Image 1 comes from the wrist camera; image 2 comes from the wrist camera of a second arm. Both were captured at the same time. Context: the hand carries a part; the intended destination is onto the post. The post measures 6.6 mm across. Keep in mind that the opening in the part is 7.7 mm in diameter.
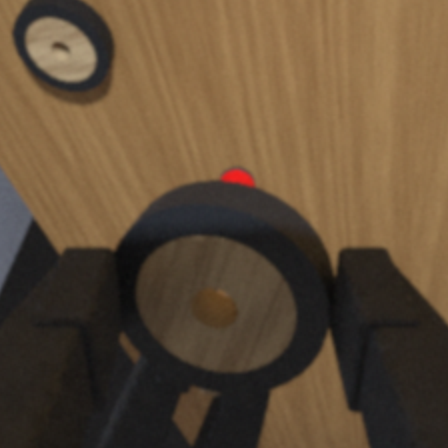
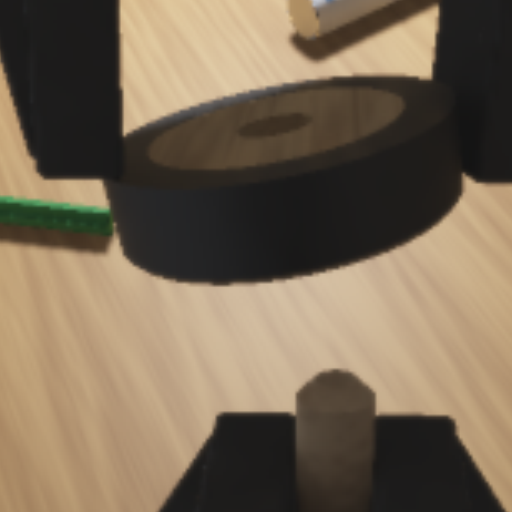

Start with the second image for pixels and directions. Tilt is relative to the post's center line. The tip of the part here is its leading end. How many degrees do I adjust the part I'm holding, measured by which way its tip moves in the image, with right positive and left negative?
-10°
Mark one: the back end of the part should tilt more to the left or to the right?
right
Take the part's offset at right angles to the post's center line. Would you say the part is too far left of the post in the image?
Yes
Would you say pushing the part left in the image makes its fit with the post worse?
Yes
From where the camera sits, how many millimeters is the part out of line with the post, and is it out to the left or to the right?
4 mm, to the left
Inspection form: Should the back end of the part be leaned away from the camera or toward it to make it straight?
The back end should be leaned 3° away from the camera.
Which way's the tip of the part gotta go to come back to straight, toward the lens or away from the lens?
Toward
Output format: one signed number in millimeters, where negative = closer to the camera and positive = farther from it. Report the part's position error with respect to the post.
30
